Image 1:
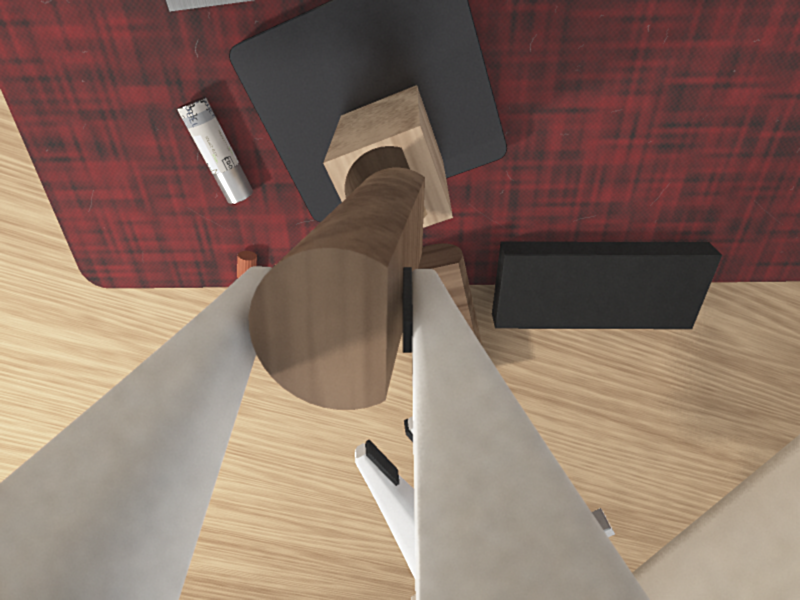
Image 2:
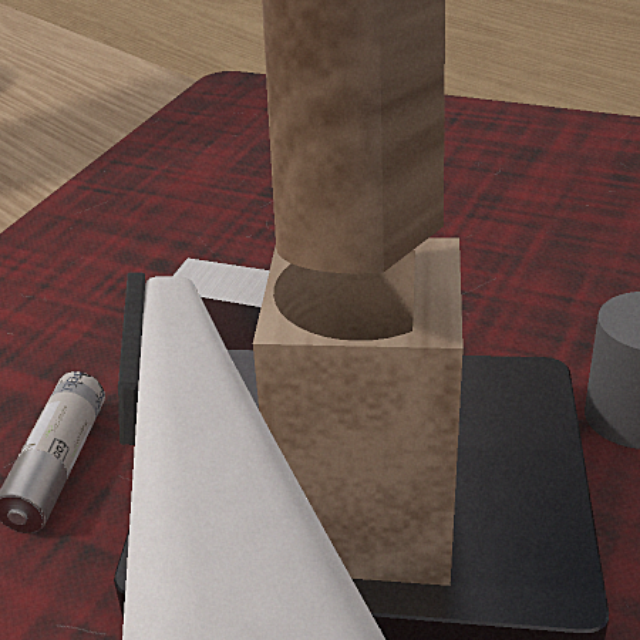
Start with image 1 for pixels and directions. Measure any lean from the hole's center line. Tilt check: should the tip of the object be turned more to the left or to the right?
left
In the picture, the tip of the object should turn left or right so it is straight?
left
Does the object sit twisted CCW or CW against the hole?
It sits twisted 22° CW.
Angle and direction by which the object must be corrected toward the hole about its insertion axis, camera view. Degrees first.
22° counterclockwise
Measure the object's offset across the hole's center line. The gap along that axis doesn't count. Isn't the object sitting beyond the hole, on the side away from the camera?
Yes
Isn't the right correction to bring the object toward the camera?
Yes
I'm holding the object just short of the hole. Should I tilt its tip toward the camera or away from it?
Toward the camera.
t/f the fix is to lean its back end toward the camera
false
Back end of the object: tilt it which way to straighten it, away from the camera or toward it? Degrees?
Away from the camera, 12°
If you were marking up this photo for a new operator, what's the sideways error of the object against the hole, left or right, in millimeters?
Right, 3 mm
